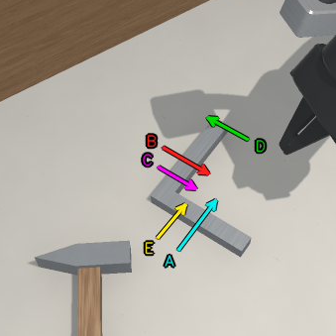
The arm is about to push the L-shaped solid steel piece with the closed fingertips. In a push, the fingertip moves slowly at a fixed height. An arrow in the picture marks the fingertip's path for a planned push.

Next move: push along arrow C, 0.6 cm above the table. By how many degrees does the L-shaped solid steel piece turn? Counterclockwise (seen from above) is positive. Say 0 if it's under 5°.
0
